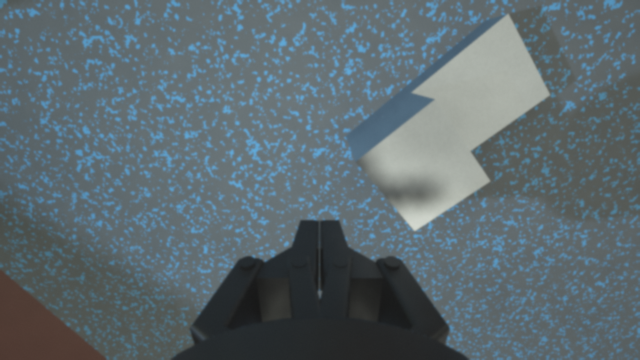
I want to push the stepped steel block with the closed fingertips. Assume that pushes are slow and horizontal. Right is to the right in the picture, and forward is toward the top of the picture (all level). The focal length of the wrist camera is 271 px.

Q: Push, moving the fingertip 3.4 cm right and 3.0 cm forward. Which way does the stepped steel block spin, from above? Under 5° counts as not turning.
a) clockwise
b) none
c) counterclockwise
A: b

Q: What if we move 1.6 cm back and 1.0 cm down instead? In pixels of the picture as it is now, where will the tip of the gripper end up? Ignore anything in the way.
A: [319, 256]

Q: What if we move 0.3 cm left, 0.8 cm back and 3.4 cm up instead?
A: [309, 331]
